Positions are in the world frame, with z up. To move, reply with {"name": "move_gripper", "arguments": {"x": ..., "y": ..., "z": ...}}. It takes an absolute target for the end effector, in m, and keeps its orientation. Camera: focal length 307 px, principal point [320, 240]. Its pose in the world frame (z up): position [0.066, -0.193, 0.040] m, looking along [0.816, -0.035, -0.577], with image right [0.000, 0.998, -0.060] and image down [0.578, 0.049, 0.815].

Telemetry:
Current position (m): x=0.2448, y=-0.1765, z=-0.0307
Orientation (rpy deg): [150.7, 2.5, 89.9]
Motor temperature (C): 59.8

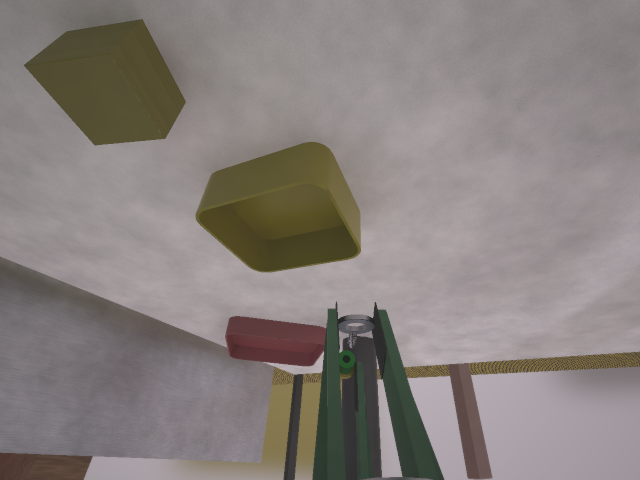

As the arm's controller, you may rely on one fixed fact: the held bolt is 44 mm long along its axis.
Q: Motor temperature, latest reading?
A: 59.8 C

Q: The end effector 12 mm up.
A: {"name": "move_gripper", "arguments": {"x": 0.2448, "y": -0.1765, "z": -0.0187}}

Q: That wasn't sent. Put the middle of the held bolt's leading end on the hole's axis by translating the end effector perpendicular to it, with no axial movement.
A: {"name": "move_gripper", "arguments": {"x": 0.2450, "y": -0.1766, "z": -0.0340}}
